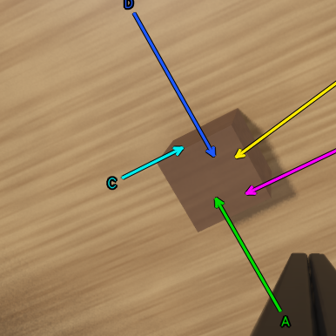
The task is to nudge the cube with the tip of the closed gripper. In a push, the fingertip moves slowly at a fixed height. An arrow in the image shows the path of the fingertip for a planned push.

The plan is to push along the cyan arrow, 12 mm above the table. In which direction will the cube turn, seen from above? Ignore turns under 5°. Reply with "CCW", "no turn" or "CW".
CW
